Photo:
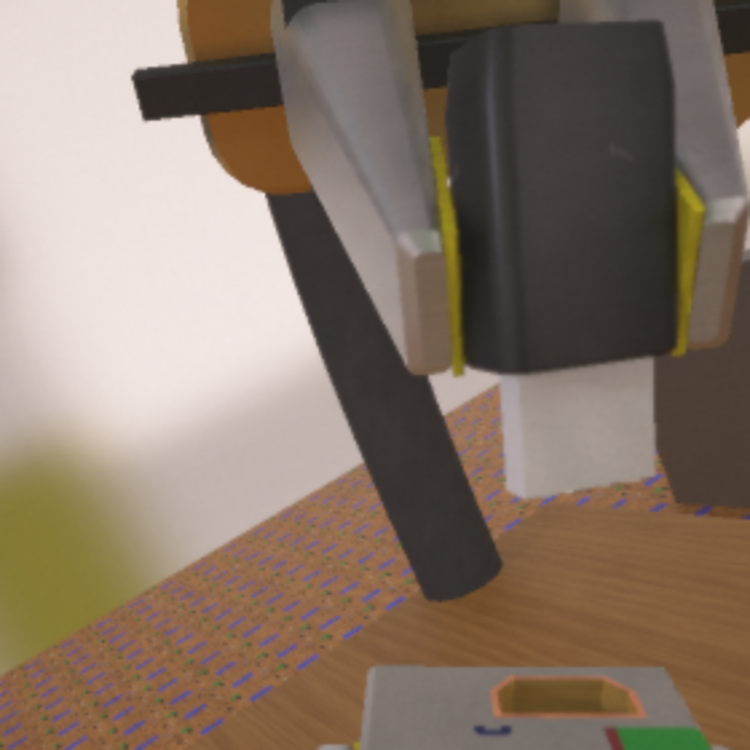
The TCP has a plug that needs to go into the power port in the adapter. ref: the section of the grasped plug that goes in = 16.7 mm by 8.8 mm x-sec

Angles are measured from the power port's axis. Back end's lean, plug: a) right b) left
b

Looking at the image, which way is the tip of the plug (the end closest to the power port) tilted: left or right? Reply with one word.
right

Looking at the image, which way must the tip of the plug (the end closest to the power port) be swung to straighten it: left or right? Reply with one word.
left
